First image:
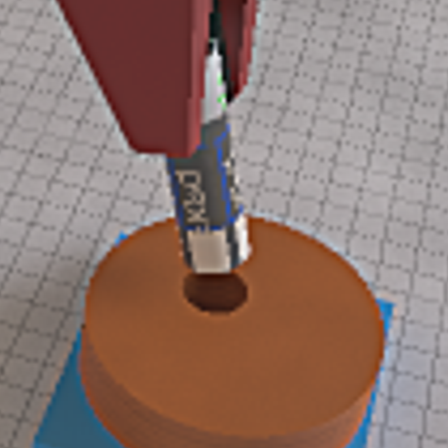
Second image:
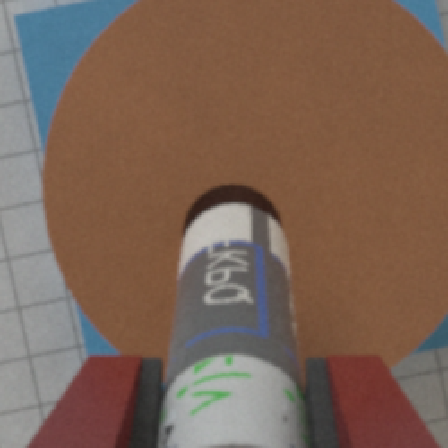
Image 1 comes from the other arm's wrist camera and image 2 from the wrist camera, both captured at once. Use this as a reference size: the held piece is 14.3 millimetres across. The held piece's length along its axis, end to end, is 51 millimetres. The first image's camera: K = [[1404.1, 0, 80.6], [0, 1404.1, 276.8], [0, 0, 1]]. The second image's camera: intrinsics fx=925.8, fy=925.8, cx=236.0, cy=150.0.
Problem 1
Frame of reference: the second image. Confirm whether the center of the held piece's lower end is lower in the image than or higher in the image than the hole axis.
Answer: lower

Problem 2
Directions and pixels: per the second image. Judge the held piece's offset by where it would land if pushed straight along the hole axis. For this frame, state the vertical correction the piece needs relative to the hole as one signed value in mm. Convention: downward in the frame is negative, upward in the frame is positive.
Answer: +1.1 mm
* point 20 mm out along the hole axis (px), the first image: [227, 224]
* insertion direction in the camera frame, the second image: [-0.03, -0.04, 1.00]
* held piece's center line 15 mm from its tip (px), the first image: [206, 198]
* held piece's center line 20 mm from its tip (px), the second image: [234, 328]
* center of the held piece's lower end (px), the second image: [234, 251]
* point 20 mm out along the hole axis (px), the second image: [236, 254]
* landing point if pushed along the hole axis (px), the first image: [210, 287]

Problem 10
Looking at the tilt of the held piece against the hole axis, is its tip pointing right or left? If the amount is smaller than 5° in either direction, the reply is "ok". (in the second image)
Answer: ok
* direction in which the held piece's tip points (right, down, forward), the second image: [0.00, -0.34, 0.94]
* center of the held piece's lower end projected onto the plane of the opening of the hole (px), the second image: [233, 241]
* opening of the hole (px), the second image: [232, 234]

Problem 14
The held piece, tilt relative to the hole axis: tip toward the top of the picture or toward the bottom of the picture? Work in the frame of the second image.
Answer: up

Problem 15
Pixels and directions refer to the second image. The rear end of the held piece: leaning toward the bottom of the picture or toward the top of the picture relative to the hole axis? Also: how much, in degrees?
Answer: 18° down
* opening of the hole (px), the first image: [215, 289]
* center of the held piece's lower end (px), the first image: [216, 255]

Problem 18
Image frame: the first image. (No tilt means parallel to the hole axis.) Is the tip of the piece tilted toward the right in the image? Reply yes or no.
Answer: yes

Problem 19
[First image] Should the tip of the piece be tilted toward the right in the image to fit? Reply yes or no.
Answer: no
